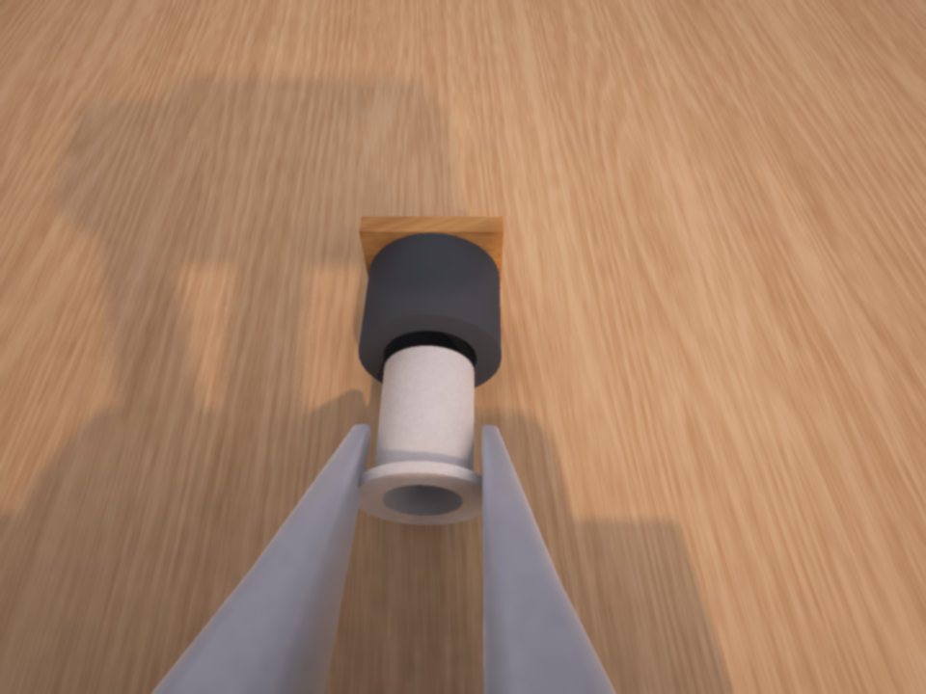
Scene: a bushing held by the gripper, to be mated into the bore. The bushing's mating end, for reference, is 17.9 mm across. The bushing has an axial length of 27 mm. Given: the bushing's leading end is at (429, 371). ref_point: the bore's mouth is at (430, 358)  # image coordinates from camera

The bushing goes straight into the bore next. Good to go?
Yes. It's lined up and straight, so guide it straight in.
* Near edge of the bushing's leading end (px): (430, 346)
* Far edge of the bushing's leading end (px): (428, 394)
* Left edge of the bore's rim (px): (383, 355)
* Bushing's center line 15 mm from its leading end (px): (425, 439)
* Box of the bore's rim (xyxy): [383, 330, 476, 383]
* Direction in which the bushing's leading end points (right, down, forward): [0.01, -0.81, 0.58]
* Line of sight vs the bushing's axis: 57 degrees
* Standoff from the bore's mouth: 3.3 mm
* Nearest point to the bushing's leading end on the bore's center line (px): (429, 372)
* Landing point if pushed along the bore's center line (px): (430, 358)
